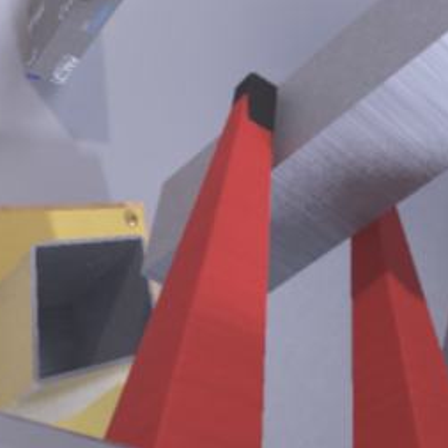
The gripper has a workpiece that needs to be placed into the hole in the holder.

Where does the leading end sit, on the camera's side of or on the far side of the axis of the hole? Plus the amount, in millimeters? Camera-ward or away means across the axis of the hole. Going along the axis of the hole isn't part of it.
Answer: Far side, 9 mm
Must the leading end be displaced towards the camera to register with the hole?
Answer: Yes
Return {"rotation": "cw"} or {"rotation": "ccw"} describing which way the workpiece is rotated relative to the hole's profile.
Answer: {"rotation": "cw"}
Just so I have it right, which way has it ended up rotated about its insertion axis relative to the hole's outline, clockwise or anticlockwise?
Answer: Clockwise
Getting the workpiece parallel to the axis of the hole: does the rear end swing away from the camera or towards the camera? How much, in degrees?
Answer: Towards, 8.9 degrees
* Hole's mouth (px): [97, 298]
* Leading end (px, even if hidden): [191, 250]
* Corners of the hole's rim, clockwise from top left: [35, 246], [141, 238], [158, 349], [39, 379]
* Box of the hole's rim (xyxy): [35, 238, 158, 379]
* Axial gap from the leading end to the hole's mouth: 29 mm
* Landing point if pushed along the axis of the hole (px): [137, 297]
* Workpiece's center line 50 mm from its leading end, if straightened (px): [312, 147]
